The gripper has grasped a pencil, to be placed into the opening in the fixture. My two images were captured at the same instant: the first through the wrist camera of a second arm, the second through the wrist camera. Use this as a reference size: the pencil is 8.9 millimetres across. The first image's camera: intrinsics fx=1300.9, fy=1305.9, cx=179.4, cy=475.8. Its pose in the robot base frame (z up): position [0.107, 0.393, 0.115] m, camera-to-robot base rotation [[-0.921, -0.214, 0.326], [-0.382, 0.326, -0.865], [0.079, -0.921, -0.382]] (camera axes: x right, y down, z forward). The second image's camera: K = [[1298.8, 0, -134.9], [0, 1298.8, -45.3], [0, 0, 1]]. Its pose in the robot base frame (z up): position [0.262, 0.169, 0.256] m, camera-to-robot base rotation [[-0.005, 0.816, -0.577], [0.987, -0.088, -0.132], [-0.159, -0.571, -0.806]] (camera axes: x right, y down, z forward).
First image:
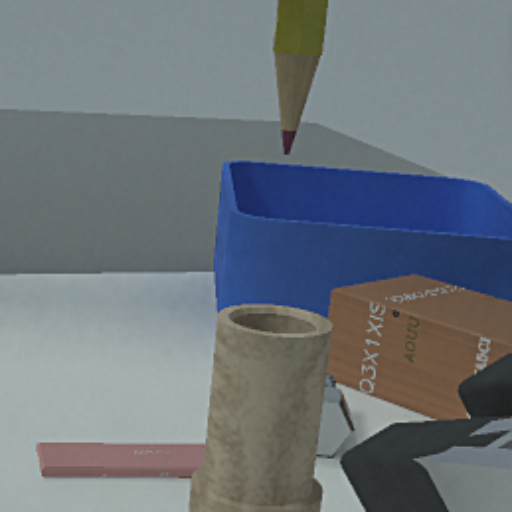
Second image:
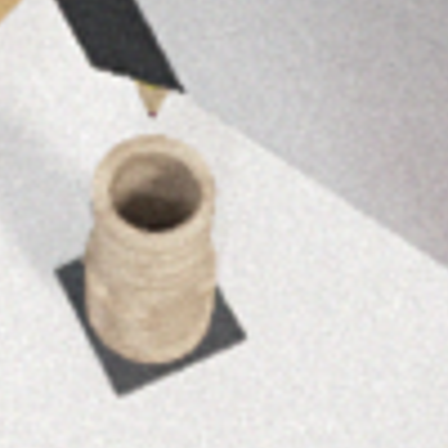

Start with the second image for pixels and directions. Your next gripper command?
It's lined up and straight, so guide it straight in.
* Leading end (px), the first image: (286, 154)
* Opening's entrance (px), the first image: (275, 320)
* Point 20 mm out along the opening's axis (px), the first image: (287, 203)
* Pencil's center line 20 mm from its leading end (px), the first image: (300, 26)
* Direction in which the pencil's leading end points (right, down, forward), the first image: [-0.08, 0.93, 0.37]
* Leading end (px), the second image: (152, 116)
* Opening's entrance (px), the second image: (153, 188)
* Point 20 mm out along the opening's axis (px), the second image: (156, 132)
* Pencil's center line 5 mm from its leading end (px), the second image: (152, 100)
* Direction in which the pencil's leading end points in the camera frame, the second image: [0.17, 0.57, 0.81]
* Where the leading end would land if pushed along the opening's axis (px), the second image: (149, 197)
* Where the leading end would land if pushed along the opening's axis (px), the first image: (268, 317)
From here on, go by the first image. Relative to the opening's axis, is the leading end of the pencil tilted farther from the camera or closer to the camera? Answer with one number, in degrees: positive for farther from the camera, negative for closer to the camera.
-1
